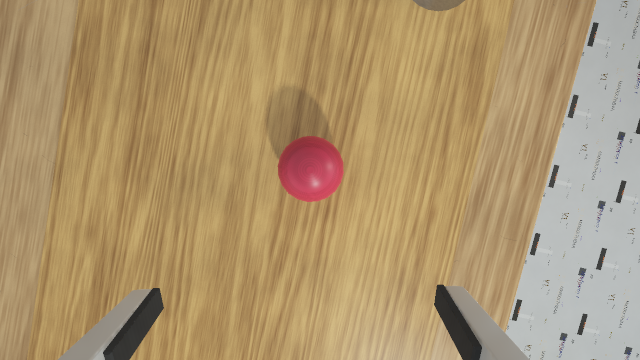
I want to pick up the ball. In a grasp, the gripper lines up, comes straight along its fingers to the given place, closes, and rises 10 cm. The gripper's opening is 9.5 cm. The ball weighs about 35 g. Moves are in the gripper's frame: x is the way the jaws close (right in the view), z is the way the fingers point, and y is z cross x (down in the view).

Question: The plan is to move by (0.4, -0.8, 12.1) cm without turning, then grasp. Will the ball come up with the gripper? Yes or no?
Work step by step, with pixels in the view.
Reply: Open fingertips: (247, 171) and (378, 170)
Their height above the table: 2.8 cm
Way in: clear.
The fingers overlap it by 2.0 cm from their tips.
Width at the pads: 4.6 cm
Once gripped, the pads press on it about 10° from head-on.
Weight: about 35 g
Center of mass: (310, 169)
The pads can hold that.
Answer: Yes

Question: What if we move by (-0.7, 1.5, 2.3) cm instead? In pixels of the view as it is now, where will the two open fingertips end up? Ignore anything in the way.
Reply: (177, 290) and (394, 287)
